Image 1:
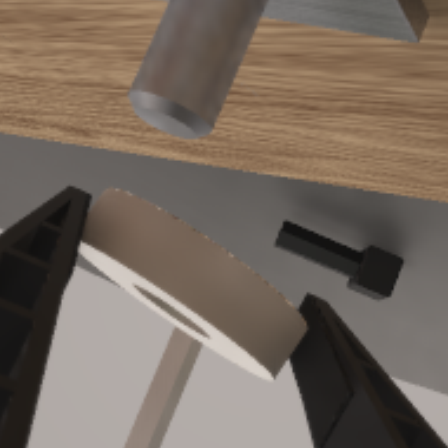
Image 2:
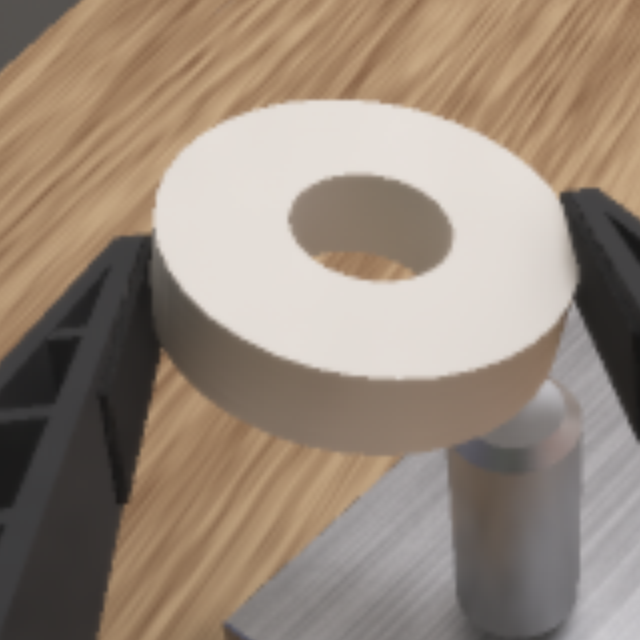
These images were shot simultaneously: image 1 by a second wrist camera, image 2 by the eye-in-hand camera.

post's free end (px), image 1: (165, 123)
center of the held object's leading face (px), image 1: (206, 261)
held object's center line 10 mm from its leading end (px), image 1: (173, 308)
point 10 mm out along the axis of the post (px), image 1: (142, 175)
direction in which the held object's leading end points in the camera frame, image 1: [0.55, -0.81, 0.18]
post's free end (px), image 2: (513, 408)
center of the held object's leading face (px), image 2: (358, 303)
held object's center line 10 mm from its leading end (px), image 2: (371, 230)
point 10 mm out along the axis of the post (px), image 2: (512, 346)
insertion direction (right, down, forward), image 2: [0.02, 0.73, 0.68]
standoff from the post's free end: 19.0 mm
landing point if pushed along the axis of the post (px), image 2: (371, 424)
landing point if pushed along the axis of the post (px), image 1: (247, 163)
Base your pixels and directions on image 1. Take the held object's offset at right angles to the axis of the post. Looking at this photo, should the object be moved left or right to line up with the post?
It should be moved left.
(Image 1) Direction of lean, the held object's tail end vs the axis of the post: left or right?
left
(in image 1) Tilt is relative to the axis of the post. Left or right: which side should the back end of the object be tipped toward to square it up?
Right
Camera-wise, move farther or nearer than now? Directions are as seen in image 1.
Nearer
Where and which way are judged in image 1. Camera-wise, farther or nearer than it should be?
Farther
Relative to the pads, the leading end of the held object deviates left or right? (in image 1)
right
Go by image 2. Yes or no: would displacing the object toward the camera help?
No
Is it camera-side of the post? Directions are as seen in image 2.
Yes.
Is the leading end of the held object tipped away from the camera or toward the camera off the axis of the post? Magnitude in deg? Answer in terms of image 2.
toward, 2°
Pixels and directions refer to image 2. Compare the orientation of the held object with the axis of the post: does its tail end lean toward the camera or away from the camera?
away
